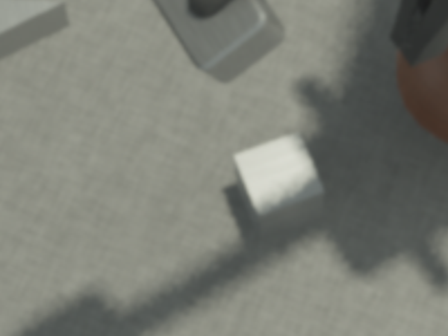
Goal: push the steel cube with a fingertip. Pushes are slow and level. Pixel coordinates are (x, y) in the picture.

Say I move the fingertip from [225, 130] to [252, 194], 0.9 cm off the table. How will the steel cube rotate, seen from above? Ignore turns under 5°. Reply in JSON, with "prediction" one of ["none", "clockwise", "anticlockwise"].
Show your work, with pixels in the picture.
In the picture, it goes mostly down.
The center of mass is at [279, 186]. Projected to the push's height, it's at [279, 192].
The push's line passes left of the center of mass.
Pushing down, left of the center of mass, turns it counterclockwise.
Answer: {"prediction": "anticlockwise"}
